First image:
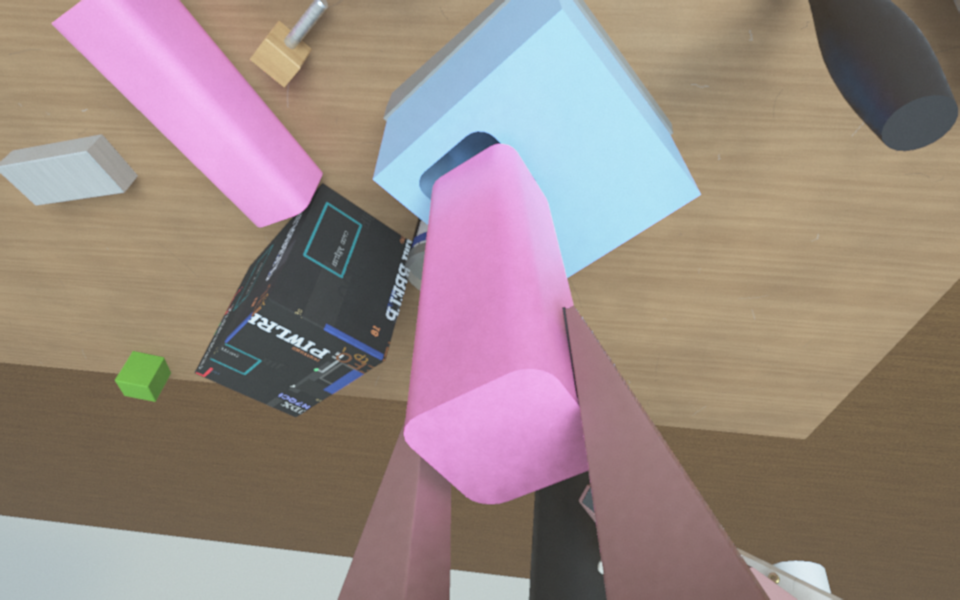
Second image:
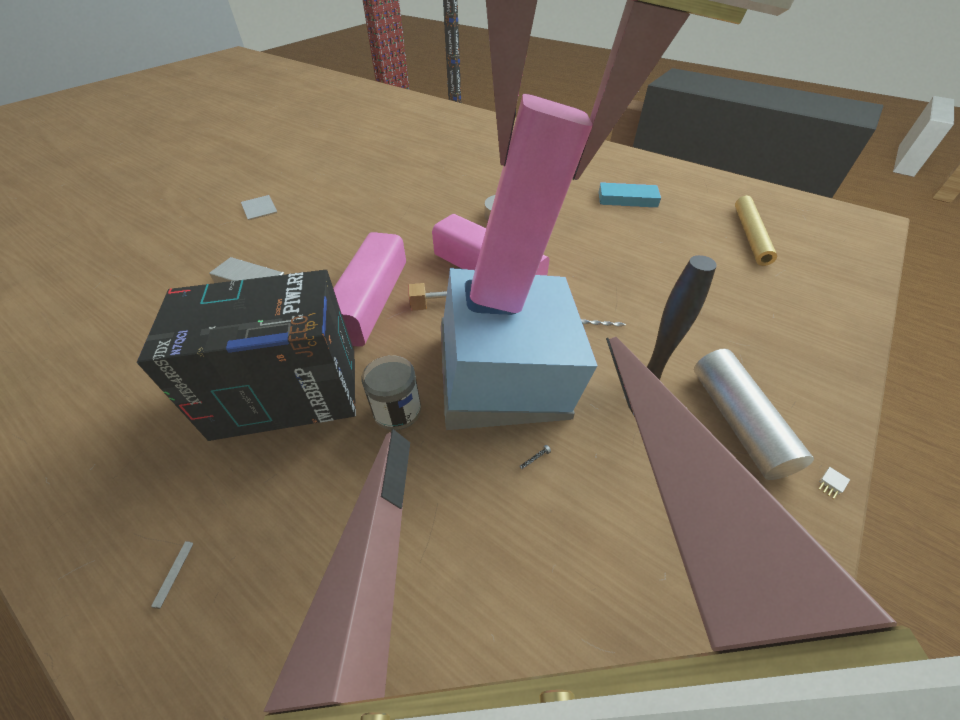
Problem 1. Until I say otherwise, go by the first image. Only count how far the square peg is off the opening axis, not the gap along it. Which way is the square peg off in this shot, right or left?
It's off to the right.
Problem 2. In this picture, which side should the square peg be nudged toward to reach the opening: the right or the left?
It should be nudged toward the left.
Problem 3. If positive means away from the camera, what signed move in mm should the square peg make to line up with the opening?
-2.1 mm
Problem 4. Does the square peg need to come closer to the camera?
Yes.
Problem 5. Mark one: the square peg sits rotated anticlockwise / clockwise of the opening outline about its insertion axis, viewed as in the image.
clockwise
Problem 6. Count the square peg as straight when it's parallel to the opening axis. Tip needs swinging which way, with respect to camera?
Toward the camera.
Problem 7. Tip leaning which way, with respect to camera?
Away from the camera.
